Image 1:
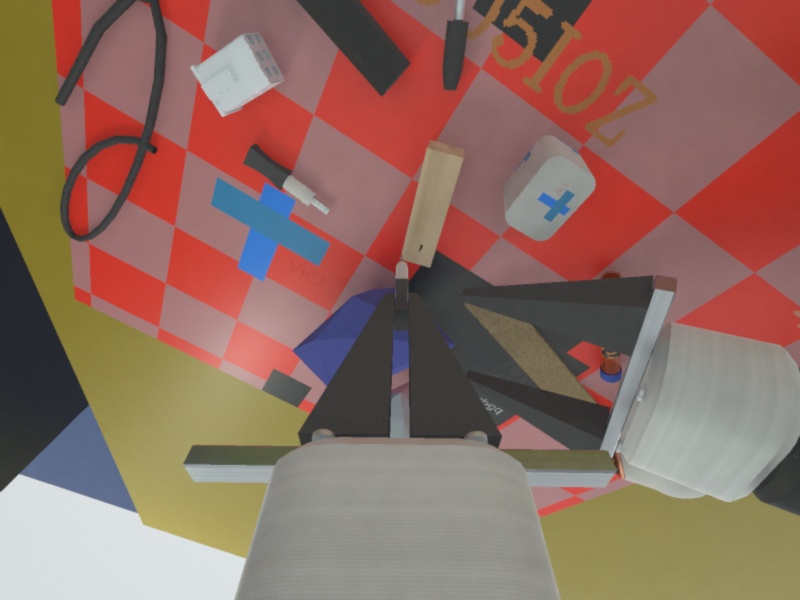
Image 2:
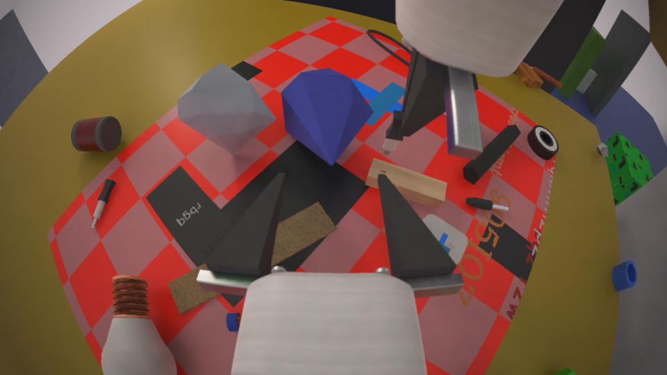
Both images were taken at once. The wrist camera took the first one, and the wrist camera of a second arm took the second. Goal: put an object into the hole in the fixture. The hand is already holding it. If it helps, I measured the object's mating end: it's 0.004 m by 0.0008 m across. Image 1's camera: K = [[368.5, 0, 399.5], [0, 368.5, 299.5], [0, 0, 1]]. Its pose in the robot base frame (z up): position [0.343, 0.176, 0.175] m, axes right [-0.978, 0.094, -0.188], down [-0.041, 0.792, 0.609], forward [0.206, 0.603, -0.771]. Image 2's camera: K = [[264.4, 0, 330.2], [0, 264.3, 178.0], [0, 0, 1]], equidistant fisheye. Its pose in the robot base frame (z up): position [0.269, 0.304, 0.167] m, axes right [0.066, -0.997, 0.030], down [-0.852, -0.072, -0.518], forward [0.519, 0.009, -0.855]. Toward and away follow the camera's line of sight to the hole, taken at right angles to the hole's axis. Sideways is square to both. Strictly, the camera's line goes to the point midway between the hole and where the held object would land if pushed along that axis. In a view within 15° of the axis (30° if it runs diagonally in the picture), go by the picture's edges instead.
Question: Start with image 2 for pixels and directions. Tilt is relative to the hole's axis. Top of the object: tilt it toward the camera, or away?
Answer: Away

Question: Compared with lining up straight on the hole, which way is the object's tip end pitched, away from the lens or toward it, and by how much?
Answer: Away from the lens, 10°
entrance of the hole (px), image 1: [420, 248]

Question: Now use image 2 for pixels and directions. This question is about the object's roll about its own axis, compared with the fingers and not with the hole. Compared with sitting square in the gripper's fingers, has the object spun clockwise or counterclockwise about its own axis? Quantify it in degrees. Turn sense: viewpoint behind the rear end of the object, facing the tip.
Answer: Can't tell exactly from this view: probably between 14° clockwise and 21° counterclockwise. A closer look or another angle would help.

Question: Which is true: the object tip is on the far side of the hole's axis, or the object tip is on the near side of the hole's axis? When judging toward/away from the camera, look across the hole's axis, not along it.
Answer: far side

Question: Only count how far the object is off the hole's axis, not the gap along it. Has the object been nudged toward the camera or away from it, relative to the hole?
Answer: Away from it
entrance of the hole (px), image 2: [383, 171]
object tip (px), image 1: [402, 258]
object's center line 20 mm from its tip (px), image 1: [401, 281]

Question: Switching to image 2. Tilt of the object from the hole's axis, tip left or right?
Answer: left

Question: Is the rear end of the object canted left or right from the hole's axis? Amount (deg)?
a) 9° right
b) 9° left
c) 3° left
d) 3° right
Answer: d
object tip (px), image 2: [386, 154]
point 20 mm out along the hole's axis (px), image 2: [389, 154]
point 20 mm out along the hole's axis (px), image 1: [414, 269]
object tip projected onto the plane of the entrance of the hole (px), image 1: [405, 247]

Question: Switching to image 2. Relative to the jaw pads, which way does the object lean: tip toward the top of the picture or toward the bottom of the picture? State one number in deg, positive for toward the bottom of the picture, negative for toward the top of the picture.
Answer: 0
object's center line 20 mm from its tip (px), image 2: [392, 140]
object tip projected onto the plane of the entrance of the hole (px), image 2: [383, 162]

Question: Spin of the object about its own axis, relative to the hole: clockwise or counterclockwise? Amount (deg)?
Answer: Unclear from this view: probably between 10° clockwise and 24° counterclockwise. I'd look again from closer, or from another side.
